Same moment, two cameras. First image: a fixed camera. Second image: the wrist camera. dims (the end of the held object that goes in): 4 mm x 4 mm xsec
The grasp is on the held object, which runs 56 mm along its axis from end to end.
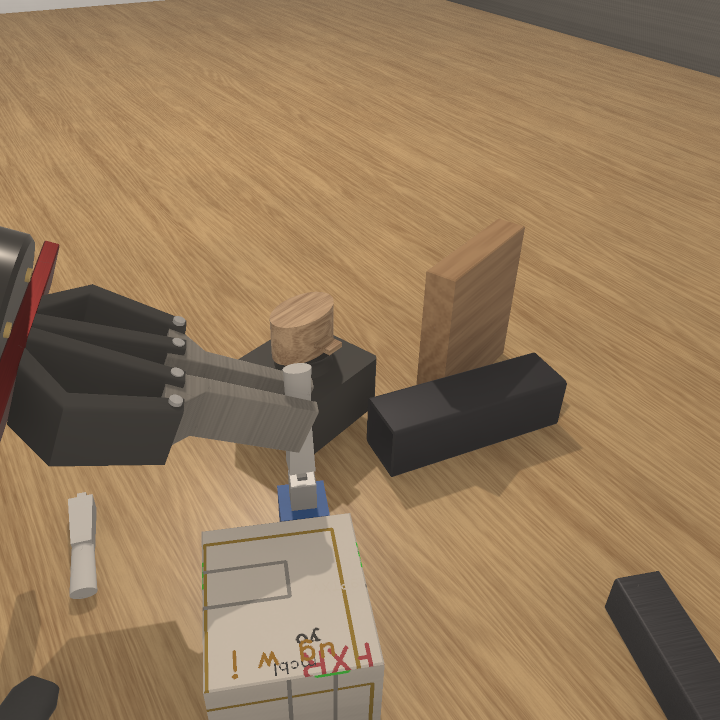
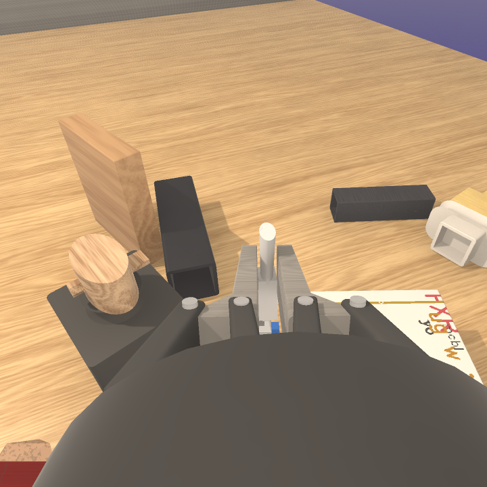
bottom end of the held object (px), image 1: (300, 474)
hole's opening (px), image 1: (302, 476)
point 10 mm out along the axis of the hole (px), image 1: (301, 460)
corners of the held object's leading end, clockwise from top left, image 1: (295, 471), (304, 470), (306, 476), (297, 478)
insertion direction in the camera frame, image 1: [-0.02, 0.81, 0.59]
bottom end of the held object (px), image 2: (266, 317)
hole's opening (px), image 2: (260, 322)
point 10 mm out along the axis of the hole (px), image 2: (260, 309)
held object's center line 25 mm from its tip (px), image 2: (266, 283)
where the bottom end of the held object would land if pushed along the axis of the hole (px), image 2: (265, 323)
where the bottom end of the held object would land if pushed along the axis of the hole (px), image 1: (301, 482)

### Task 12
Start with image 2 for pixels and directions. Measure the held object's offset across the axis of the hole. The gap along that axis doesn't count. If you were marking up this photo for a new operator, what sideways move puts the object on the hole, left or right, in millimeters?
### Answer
Left, 2.9 mm

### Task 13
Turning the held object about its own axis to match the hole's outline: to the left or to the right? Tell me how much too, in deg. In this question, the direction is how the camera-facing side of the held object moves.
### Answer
Can't tell exactly from this view: probably between 28° left and 1° right. A closer look or another angle would help.

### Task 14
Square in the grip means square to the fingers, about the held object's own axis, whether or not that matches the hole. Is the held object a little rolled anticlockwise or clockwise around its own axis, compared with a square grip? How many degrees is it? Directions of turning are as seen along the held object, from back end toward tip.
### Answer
Unclear from this view: probably between 7° clockwise and 23° anticlockwise. A closer look or another angle would help.
